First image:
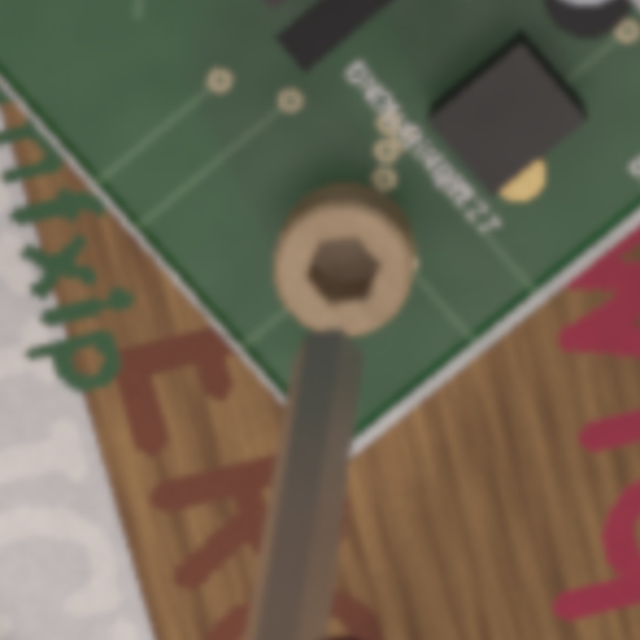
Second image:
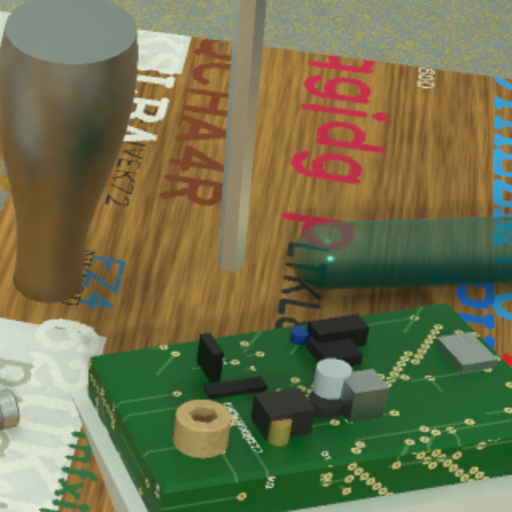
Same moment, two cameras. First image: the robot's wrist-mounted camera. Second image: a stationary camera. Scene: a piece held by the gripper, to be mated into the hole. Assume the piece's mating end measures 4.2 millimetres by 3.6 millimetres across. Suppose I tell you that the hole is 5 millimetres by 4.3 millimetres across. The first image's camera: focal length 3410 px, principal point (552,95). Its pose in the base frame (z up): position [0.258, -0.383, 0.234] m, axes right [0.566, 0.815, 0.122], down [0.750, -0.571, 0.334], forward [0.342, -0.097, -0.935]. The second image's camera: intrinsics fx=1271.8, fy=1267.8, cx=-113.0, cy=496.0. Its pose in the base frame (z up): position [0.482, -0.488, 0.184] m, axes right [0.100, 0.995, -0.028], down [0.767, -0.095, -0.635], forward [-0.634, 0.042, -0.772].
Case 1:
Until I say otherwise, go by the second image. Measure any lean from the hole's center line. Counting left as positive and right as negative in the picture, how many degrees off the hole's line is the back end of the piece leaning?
2.3°

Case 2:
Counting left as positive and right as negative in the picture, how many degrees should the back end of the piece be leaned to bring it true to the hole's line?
-2.3°

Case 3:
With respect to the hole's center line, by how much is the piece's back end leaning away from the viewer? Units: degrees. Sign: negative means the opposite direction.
-7.7

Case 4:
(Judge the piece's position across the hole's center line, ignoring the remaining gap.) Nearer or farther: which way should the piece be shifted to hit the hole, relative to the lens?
Nearer

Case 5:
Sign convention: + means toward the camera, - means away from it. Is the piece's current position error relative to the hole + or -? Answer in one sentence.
The error is -.

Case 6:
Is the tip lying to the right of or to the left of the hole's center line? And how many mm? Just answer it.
1.3 mm right

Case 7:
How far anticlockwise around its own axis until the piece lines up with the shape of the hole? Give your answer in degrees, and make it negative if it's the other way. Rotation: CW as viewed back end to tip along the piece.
4.7

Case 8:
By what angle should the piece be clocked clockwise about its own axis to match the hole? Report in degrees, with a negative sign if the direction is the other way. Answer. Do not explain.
-4.7
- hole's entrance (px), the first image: (342,270)
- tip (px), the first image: (328,356)
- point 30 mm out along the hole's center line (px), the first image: (313,398)
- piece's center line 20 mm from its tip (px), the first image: (305,508)
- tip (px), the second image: (230,265)
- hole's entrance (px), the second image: (203,413)
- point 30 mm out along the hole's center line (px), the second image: (222,260)
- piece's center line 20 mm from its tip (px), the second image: (238,156)
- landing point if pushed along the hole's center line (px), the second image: (212,408)
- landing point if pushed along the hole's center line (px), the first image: (353,240)

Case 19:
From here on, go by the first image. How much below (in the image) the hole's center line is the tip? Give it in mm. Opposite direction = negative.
-2.0

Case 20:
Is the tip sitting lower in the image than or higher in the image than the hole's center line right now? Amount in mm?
2.0 mm higher

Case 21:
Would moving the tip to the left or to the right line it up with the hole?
left
